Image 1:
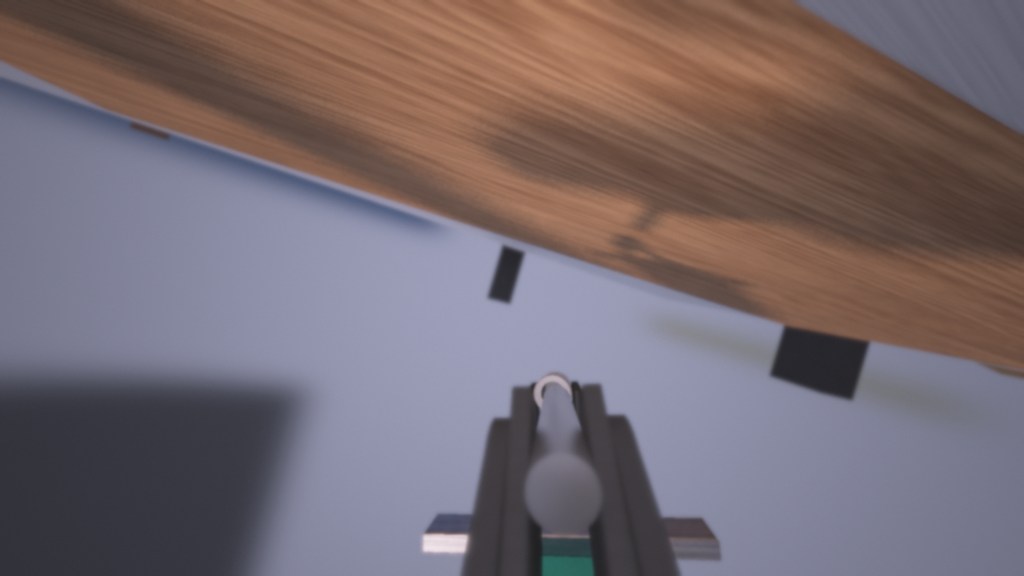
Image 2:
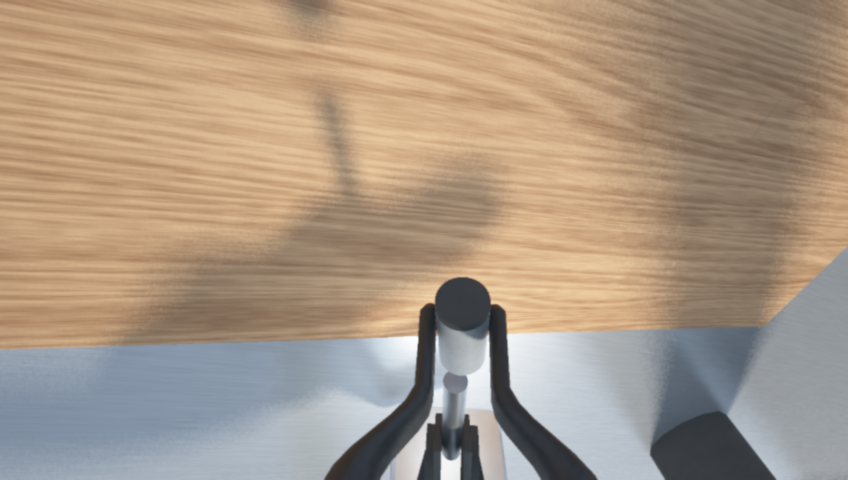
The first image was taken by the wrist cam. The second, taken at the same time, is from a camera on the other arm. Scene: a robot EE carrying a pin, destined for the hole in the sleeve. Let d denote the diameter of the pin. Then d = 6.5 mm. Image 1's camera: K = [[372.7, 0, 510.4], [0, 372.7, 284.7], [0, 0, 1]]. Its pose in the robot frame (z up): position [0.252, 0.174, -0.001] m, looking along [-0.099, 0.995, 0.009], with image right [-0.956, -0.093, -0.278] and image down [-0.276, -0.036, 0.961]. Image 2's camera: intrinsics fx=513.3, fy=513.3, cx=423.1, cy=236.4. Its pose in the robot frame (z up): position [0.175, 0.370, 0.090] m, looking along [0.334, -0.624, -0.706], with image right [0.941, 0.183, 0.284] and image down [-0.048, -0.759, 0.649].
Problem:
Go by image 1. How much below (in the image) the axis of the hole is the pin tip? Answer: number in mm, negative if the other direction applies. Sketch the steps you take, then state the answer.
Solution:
Leading end at (556, 399), hole at (552, 393)
Gap along the axis ≈ 16.9 mm
Pushed straight in, it lands at (558, 393)
Its miss has a component of 0.2 px toward the top of the picture
Scale that way ≈ 3.66 px/mm
Offset = 0.2 / 3.66 = 0.1 mm
=> -0.1

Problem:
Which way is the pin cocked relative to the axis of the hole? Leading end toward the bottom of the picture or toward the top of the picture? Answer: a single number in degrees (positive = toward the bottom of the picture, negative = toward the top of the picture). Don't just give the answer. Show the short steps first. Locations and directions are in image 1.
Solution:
Leading end at (556, 399)
50 mm back along its center line: (561, 463)
If it were straight, that would be at (544, 444)
The difference has a component of 18.3 px toward the bottom of the picture
At about 9.85 px/mm, that's 18.3 / 9.85 = 1.9 mm
Its rear end leans asin(1.9 / 50) = 2° that way, so its leading end points toward the top of the picture
=> -2

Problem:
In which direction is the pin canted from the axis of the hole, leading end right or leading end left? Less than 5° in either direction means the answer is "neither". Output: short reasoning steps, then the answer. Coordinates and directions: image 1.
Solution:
Leading end at (556, 399)
50 mm back along its center line: (561, 463)
If it were straight, that would be at (544, 444)
The difference has a component of 16.4 px right
At about 9.25 px/mm, that's 16.4 / 9.25 = 1.8 mm
Its rear end leans asin(1.8 / 50) = 2° that way, so its leading end points left
=> neither
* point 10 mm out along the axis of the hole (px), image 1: (551, 396)
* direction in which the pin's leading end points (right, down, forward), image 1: [0.11, 0.16, 0.98]
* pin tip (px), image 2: (455, 381)
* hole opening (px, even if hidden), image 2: (462, 353)
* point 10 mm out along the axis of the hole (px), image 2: (462, 370)
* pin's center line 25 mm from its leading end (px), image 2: (453, 416)
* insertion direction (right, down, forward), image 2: [-0.06, -0.60, -0.80]
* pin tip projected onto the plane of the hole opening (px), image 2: (455, 353)
